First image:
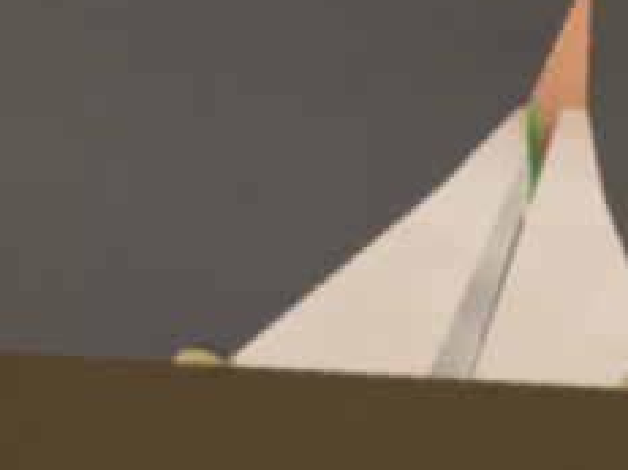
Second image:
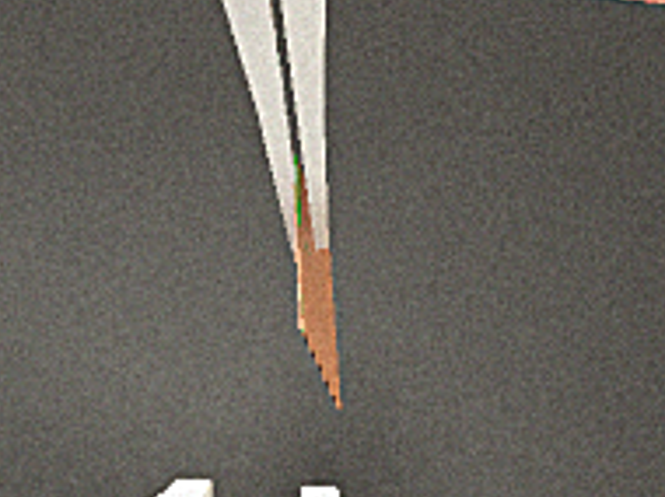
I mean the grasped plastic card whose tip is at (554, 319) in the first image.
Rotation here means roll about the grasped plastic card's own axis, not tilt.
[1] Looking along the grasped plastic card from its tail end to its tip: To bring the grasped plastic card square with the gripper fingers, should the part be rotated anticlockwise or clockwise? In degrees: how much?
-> anticlockwise, 9°
